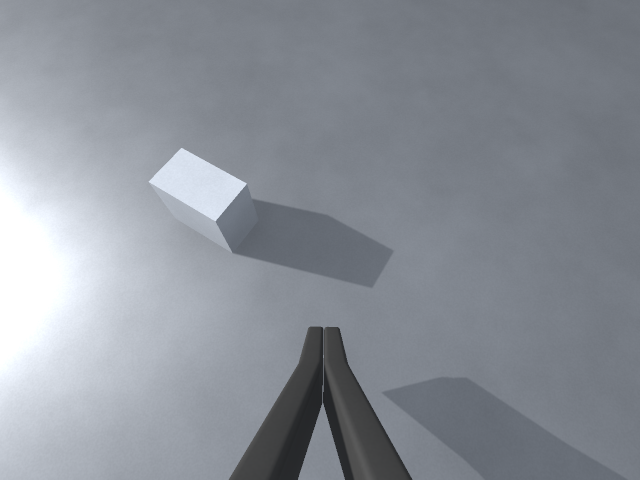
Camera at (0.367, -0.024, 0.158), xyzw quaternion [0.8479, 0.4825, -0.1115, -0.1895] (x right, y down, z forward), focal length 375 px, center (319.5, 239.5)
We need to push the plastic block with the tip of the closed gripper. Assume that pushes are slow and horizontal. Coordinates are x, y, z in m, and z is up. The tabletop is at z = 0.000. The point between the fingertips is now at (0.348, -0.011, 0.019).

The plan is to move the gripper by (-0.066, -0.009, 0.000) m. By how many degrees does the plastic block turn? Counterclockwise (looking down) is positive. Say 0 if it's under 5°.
0

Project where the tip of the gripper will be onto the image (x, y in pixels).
(225, 221)

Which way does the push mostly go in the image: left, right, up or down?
up

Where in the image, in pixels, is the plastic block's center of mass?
(208, 202)

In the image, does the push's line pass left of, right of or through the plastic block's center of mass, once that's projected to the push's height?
Through it

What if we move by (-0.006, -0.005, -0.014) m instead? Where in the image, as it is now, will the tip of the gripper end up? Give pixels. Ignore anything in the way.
(305, 346)
